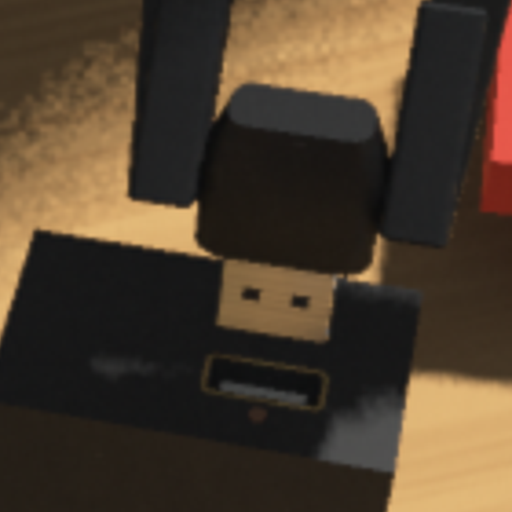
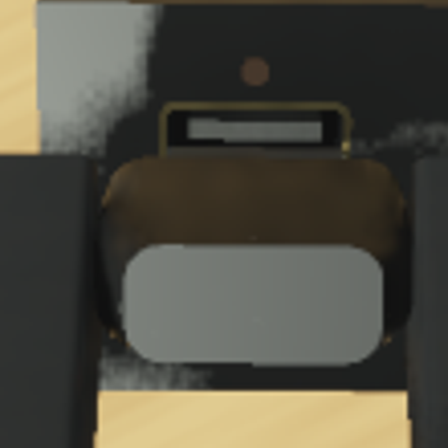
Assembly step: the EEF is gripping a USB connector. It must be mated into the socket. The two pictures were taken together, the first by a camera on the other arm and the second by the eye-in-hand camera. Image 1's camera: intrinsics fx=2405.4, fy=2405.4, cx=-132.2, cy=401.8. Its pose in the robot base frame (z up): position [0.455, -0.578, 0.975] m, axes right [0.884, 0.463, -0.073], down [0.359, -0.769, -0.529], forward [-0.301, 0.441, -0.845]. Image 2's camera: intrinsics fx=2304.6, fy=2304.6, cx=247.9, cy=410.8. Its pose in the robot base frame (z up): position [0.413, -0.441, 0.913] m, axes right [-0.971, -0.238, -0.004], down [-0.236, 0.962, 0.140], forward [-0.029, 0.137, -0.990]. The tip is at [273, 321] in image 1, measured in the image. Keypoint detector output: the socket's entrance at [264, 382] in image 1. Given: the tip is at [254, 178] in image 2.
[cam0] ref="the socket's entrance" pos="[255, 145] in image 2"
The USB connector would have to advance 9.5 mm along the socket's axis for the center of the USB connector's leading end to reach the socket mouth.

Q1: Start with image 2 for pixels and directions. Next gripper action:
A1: It's lined up and straight, so push it straight in.
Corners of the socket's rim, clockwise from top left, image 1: [212, 356], [324, 375], [318, 408], [204, 388]
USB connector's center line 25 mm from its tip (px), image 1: [297, 147]
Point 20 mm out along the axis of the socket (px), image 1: [283, 252]
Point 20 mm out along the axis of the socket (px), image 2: [254, 215]
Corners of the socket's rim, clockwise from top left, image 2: [166, 108], [343, 110], [342, 181], [167, 179]
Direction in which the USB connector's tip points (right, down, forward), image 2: [0.00, -0.33, 0.94]
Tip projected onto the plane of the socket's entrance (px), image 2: [254, 147]
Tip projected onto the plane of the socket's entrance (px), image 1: [264, 381]
